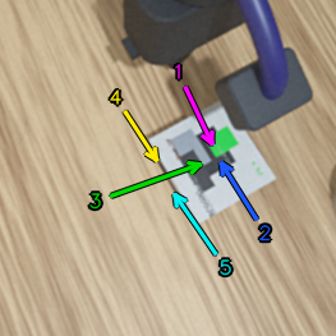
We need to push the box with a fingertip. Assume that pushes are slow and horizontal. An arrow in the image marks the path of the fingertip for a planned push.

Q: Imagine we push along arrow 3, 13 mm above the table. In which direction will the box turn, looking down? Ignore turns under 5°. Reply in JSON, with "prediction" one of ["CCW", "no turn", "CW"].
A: {"prediction": "no turn"}

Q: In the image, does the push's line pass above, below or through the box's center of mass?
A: Through it

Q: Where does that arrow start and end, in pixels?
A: From (111, 195) to (199, 164)
